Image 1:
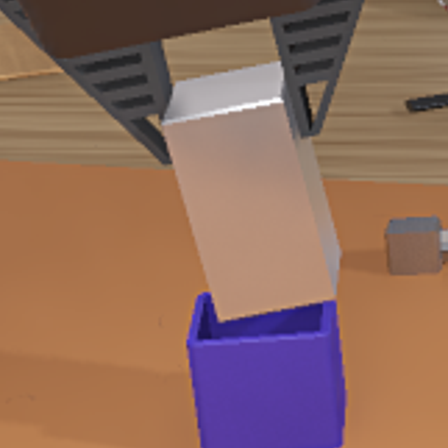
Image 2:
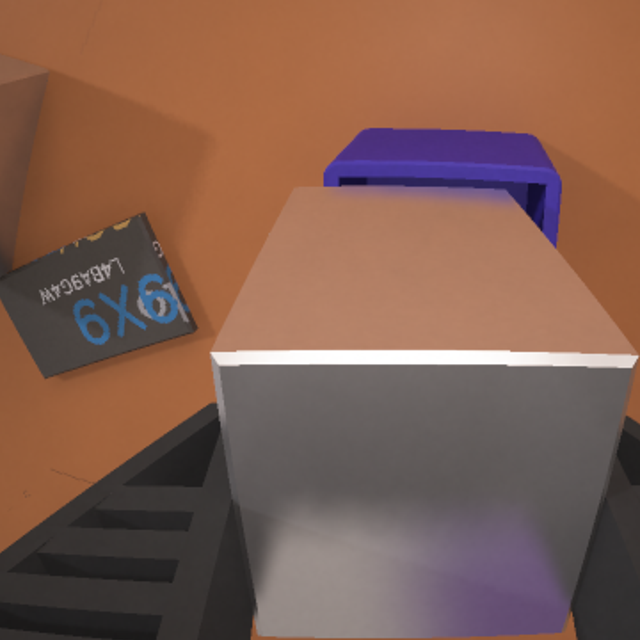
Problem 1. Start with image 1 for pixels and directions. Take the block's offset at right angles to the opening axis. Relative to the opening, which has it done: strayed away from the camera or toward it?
toward
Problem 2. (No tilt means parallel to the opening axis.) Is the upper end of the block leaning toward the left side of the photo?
Yes
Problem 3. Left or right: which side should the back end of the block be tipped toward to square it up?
Right
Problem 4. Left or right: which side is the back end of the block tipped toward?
Left
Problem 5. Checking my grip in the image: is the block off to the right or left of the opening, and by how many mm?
Right, 4.6 mm
